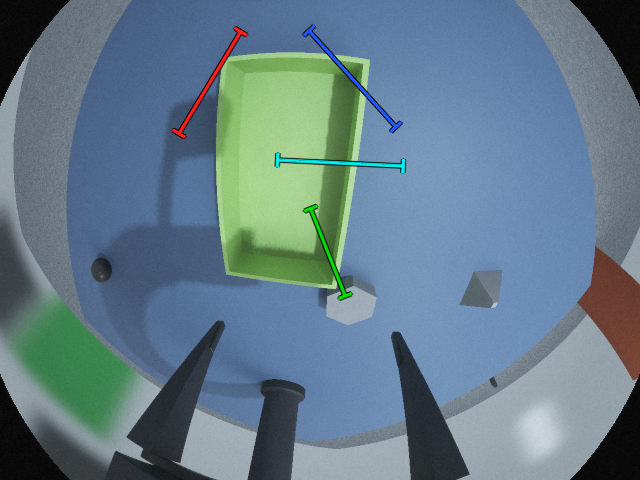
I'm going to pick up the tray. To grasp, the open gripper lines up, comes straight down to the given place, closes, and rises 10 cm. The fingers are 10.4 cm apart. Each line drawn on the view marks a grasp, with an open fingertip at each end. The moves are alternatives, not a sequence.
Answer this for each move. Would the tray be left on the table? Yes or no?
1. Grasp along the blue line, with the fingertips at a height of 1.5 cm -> Yes
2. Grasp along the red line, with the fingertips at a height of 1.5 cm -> Yes
